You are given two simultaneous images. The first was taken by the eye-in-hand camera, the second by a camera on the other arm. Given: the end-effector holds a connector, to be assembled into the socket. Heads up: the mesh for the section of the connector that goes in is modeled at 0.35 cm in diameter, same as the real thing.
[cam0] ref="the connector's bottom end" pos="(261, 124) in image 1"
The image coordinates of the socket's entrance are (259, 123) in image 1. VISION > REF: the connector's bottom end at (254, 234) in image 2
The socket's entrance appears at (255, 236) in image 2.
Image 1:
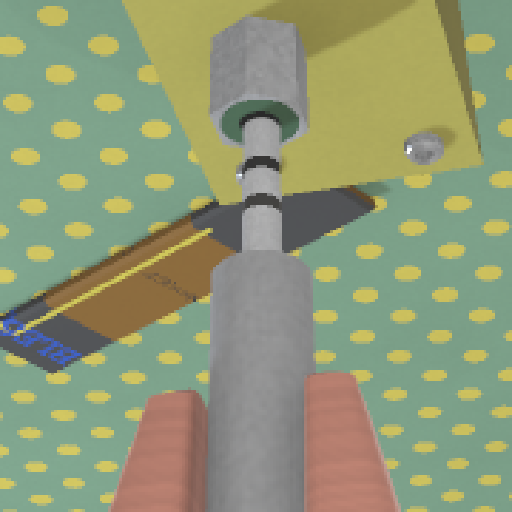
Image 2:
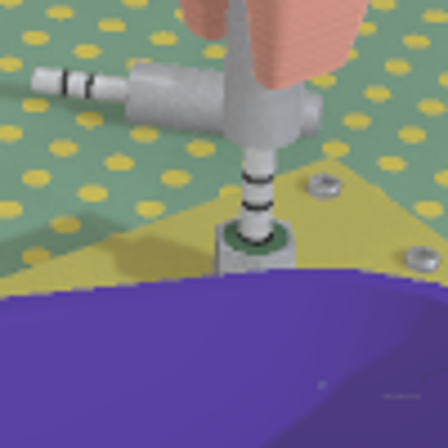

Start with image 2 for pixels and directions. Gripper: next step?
It's lined up and straight, so guide it straight in.
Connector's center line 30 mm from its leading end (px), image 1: (262, 495)
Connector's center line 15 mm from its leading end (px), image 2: (261, 120)
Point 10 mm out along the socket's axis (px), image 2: (260, 160)
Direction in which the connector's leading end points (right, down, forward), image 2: [-0.08, 0.83, 0.54]
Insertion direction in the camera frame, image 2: [-0.08, 0.84, 0.54]
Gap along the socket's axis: 0 mm
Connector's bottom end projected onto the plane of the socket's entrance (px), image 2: (254, 235)
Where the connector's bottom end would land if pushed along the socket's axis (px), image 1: (261, 122)
